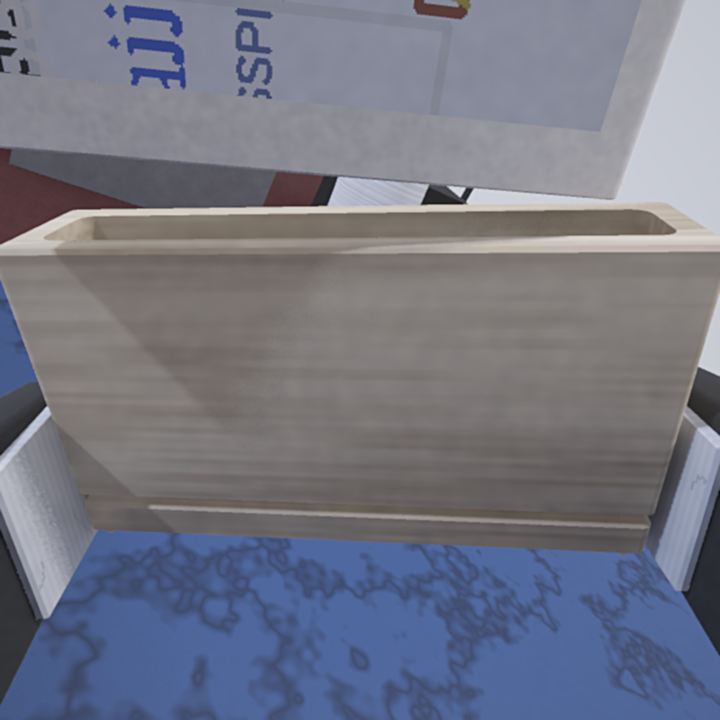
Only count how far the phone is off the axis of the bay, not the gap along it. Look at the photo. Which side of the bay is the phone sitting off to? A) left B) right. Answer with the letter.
A
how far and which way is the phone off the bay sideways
5.4 mm left
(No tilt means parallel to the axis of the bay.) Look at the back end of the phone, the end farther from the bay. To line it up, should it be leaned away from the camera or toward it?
Away
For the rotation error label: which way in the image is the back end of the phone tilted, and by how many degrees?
Right, 7.5°
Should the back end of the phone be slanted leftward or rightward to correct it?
It should be slanted leftward.
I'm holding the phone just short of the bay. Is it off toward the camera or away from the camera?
It's off toward the camera.
